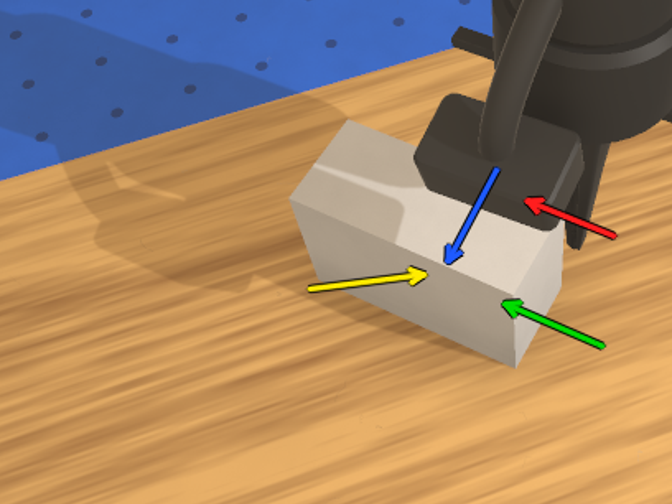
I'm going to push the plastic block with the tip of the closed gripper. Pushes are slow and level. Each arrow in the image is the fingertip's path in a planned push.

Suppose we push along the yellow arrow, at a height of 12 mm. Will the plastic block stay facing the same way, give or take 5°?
No
